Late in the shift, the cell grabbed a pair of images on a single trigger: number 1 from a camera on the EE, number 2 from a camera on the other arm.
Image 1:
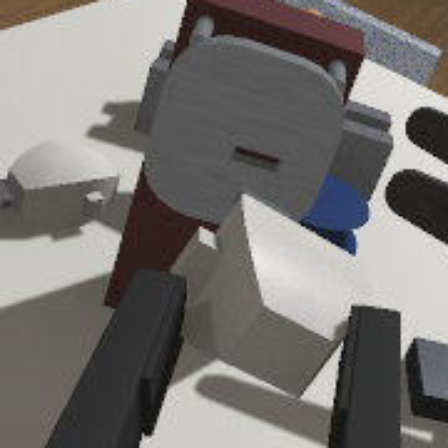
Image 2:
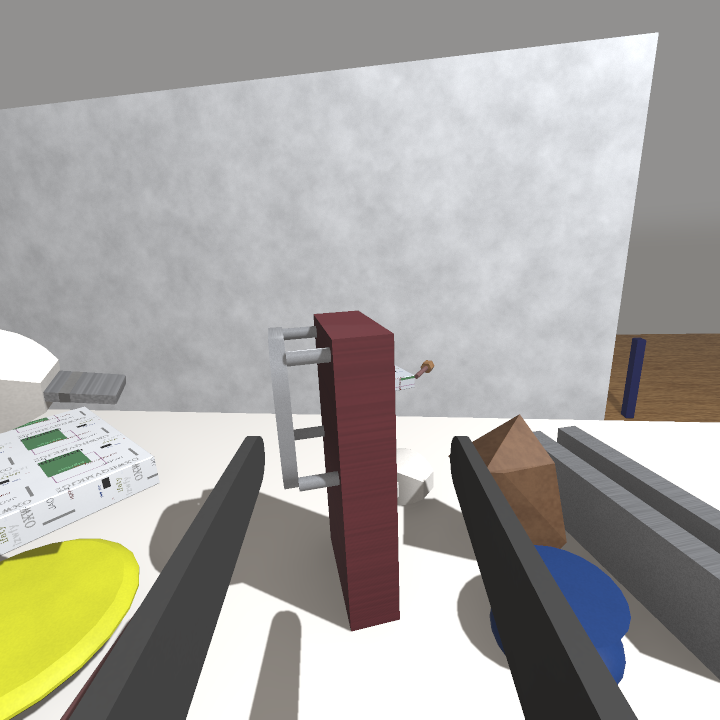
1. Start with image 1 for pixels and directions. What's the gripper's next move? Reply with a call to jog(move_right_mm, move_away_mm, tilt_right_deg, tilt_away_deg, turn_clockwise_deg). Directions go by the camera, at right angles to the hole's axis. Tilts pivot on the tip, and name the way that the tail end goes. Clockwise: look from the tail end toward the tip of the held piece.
jog(-3.0, 18.6, -6, 11, -16)
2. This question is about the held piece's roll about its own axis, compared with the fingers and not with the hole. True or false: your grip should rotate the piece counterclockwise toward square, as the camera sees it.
True
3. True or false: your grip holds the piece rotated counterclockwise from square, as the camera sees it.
False
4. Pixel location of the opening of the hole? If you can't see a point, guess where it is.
[256, 160]
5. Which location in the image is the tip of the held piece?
[261, 205]
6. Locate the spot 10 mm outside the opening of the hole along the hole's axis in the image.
[253, 178]
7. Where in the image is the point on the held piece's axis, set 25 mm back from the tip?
[267, 255]
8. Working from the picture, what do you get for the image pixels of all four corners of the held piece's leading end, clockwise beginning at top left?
[243, 186], [287, 212], [279, 224], [234, 199]
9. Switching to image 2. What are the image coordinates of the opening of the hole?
[277, 419]
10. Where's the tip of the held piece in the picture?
[121, 389]
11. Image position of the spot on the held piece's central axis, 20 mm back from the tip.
[51, 385]
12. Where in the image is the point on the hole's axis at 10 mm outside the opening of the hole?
[250, 423]
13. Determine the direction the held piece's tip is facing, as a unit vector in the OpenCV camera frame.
[0.95, 0.08, 0.32]
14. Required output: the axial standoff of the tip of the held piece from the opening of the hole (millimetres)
51.0 mm
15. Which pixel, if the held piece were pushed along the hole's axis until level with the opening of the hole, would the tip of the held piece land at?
[272, 372]
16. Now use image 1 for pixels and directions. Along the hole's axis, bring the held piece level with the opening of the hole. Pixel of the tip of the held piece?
[275, 106]
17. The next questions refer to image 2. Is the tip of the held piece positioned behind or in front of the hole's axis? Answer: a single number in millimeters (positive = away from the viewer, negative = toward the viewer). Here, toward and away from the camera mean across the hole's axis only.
-6.5
